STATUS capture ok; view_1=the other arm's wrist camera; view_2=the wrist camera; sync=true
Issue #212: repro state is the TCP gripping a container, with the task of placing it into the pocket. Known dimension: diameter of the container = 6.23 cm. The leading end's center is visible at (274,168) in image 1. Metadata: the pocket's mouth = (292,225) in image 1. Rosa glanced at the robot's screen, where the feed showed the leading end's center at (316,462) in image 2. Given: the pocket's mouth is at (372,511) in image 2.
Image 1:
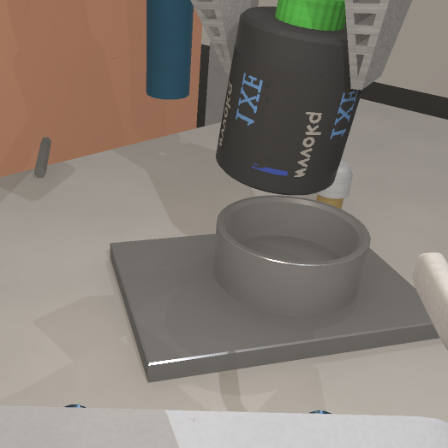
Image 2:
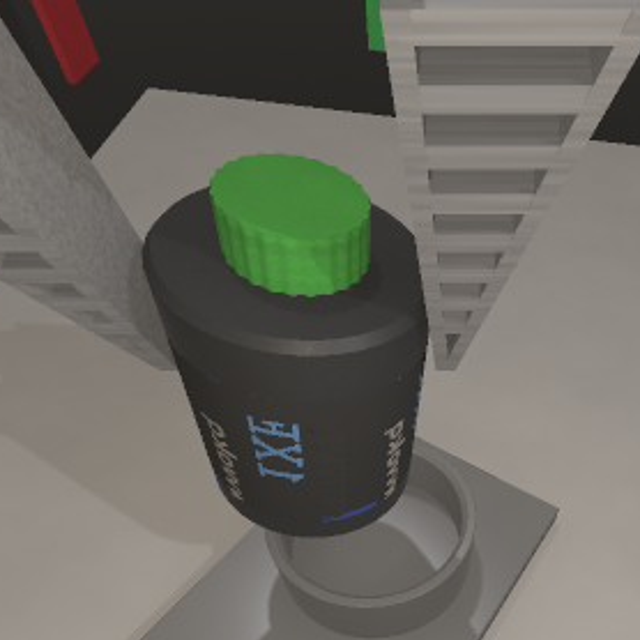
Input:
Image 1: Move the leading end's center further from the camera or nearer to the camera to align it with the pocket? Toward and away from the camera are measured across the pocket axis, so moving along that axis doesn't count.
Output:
nearer

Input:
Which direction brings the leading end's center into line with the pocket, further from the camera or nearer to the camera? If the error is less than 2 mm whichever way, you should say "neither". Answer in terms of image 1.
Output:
nearer

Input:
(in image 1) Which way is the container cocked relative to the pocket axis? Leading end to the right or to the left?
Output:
left

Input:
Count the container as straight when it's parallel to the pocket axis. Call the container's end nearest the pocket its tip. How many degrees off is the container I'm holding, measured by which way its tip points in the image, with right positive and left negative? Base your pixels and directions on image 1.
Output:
-6°

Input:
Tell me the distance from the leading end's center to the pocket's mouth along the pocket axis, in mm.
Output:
27.3

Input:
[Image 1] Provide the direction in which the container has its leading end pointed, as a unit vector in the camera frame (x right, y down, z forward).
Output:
[-0.13, 0.83, 0.54]

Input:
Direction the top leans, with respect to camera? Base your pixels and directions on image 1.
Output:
Toward the camera.

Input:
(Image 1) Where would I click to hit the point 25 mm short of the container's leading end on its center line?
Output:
(285,122)

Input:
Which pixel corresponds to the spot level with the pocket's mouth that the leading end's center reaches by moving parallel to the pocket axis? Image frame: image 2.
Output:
(328,508)

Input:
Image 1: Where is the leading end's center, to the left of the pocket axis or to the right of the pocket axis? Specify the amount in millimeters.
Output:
13.6 mm left

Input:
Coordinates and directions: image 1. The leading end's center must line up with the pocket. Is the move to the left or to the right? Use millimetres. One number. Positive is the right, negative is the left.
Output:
13.6

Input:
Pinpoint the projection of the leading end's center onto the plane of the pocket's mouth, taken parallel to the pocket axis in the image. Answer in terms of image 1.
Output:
(267,215)

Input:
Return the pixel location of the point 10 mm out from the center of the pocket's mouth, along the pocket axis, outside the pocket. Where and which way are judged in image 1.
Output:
(295,208)

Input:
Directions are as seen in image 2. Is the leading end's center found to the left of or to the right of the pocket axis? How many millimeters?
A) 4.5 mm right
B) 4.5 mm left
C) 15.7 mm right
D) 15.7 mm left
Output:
D
